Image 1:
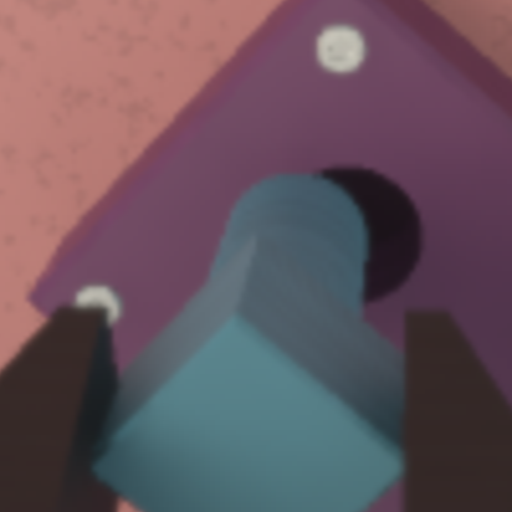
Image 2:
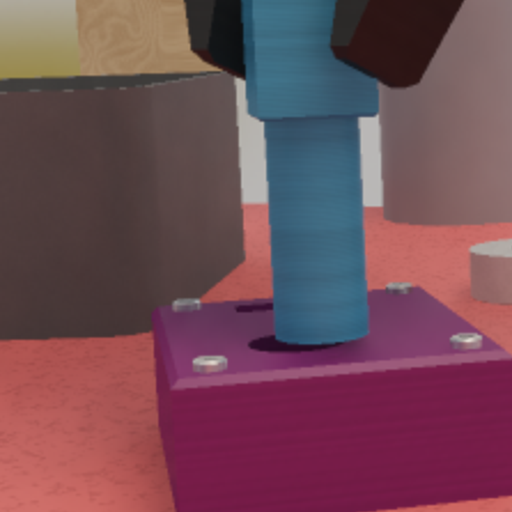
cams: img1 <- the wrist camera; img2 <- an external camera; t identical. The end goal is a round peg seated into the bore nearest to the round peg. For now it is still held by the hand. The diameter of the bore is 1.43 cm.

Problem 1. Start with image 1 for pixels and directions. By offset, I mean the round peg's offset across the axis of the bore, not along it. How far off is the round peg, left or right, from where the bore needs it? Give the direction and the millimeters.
4.8 mm left
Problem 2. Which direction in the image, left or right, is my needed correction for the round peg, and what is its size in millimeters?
Right, 4.8 mm
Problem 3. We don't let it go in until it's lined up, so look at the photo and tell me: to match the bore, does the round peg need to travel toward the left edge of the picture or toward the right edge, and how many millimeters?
Toward the right edge, 4.8 mm
